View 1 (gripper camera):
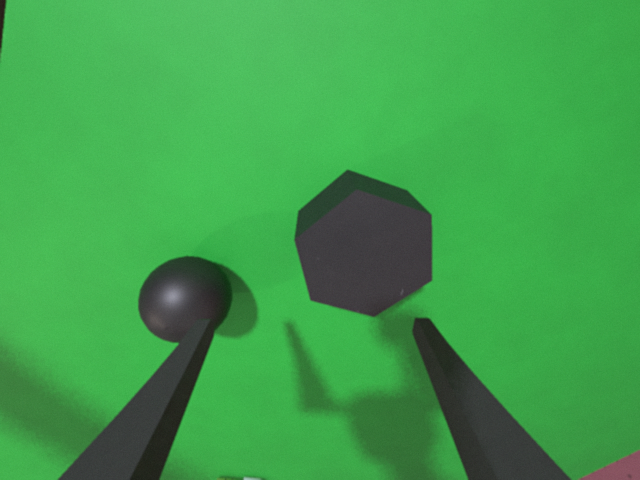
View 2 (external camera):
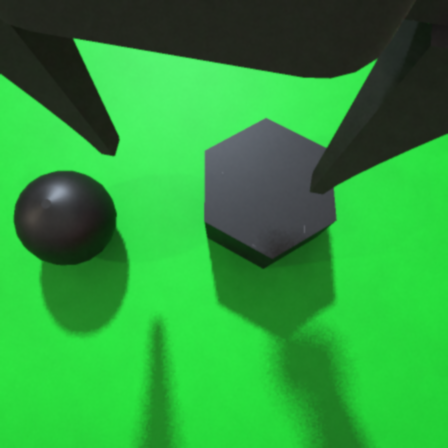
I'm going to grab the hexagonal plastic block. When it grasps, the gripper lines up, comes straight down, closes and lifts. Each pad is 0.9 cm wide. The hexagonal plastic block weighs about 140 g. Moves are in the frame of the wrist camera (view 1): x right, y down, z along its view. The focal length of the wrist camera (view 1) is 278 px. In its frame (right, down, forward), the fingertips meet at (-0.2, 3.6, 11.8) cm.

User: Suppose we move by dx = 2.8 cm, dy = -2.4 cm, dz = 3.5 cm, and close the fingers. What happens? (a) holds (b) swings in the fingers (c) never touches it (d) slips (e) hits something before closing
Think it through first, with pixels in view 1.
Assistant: Open fingertips: (289, 261) and (443, 261)
Their height above the table: 3.3 cm
Way in: clear.
The fingers overlap it by 0.6 cm from their tips.
Width at the pads: 7.1 cm
Once gripped, the pads press on it about 10° from head-on.
Weight: about 140 g
Center of mass: (360, 243), 0.4 cm horizontally from the middle of where it's gripped
The pads can hold that.
Answer: a
